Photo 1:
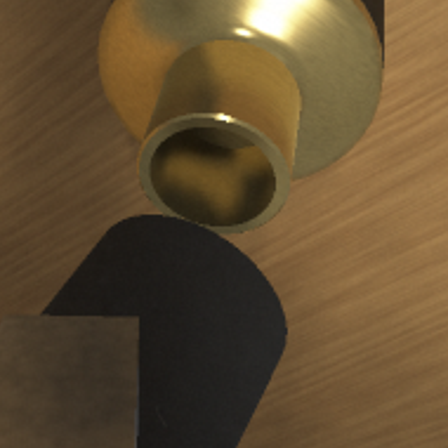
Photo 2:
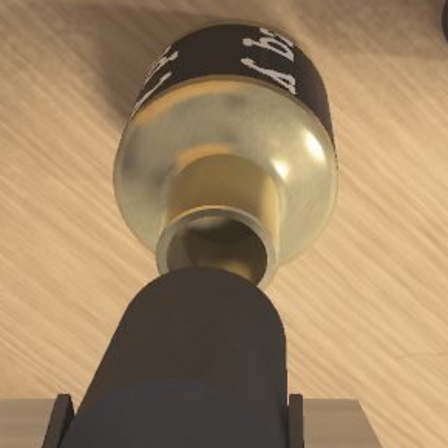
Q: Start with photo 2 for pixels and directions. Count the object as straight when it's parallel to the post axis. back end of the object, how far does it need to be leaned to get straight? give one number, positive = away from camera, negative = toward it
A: +15.5°

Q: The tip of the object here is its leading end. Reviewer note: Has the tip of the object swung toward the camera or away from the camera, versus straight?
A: The tip has swung 15.5° away from the camera.

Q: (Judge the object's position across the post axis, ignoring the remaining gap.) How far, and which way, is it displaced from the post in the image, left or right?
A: 0.6 mm left

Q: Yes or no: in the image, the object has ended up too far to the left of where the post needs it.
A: Yes

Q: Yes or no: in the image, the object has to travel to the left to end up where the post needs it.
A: No

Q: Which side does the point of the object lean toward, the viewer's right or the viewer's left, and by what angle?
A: The viewer's right, 2.1°

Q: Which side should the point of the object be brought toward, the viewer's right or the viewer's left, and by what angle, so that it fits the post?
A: The viewer's left, 2.1°

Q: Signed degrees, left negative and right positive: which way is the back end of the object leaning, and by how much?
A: -2.1°
